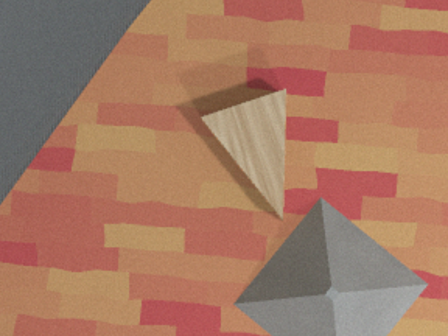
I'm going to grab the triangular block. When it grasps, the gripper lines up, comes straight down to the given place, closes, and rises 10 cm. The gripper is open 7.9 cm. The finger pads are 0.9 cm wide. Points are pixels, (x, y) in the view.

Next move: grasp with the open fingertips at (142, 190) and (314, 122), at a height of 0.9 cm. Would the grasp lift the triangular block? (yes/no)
yes
